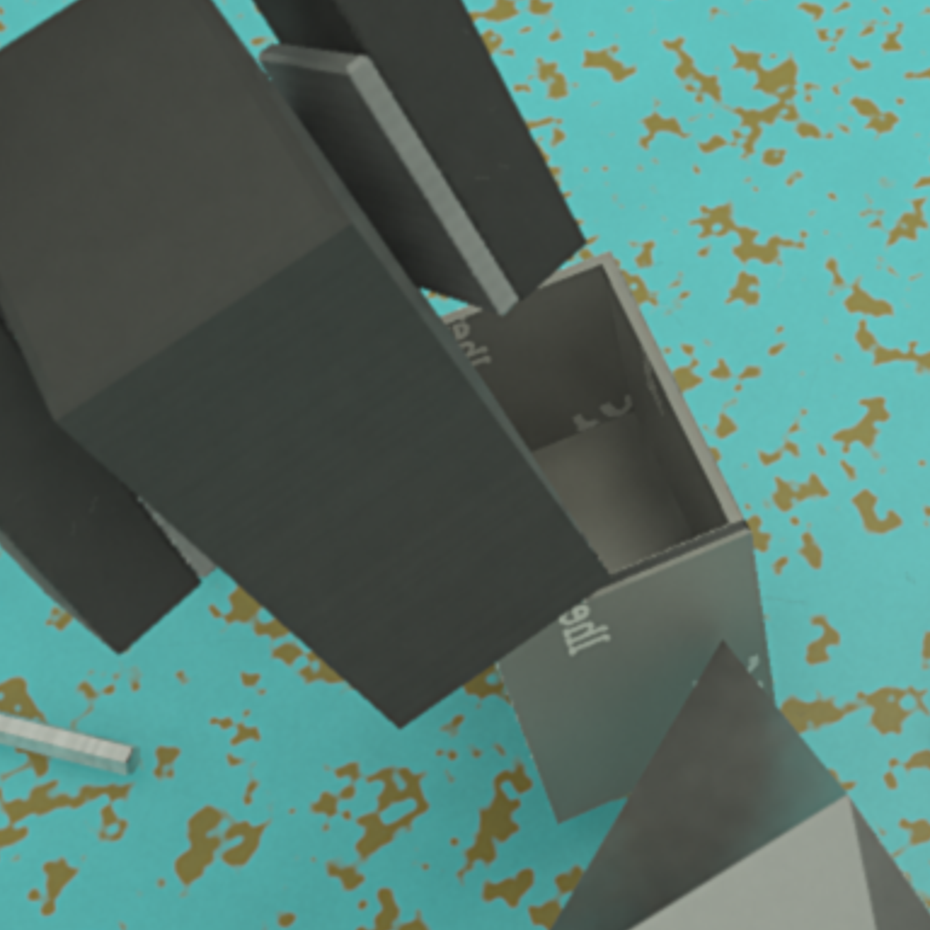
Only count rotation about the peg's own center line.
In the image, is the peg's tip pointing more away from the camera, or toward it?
Away
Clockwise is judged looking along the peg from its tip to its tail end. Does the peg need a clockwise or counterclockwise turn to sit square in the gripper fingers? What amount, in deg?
Clockwise, 16.1 degrees
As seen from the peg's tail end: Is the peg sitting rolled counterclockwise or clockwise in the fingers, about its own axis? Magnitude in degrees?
Clockwise, 16.1 degrees
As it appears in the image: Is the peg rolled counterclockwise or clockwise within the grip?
Clockwise
